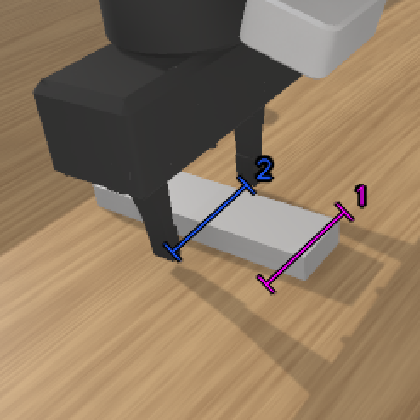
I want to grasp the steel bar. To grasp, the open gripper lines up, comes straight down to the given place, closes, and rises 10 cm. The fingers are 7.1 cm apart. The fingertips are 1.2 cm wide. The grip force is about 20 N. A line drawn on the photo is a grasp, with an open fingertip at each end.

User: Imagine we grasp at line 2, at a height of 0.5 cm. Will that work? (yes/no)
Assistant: yes
